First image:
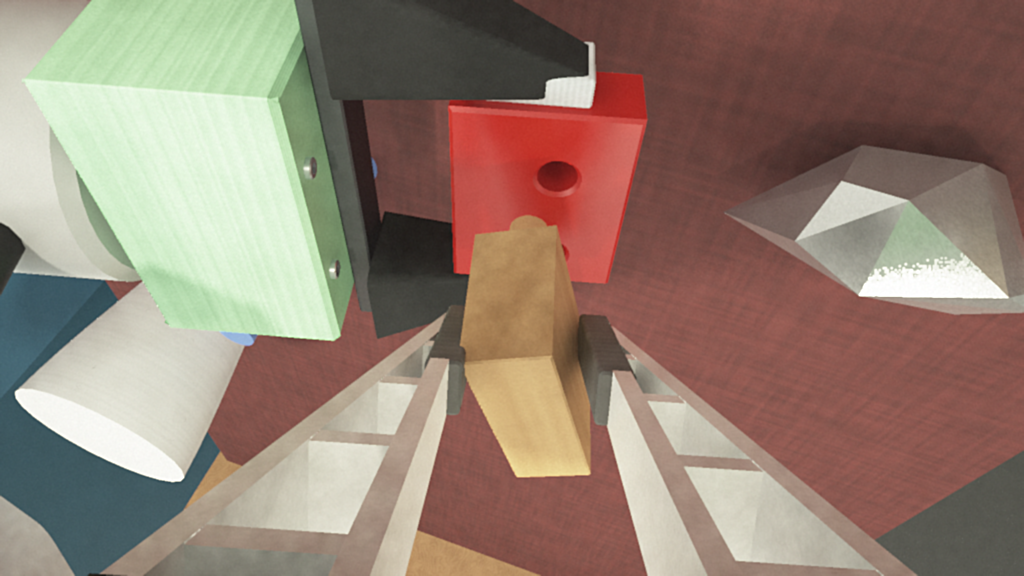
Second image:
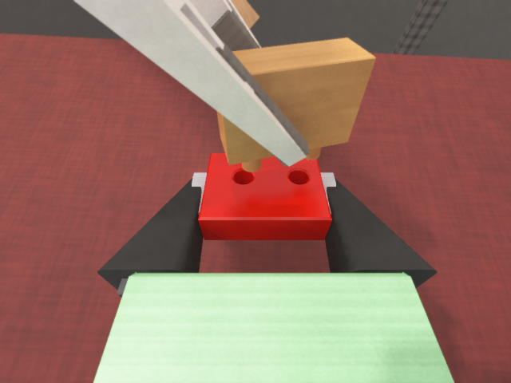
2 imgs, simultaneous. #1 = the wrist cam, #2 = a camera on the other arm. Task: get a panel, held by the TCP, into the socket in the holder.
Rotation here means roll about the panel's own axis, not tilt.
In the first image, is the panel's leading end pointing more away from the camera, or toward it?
away
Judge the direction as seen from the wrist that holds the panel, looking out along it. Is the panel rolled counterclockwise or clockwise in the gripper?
counterclockwise
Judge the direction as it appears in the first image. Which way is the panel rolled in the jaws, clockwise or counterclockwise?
counterclockwise
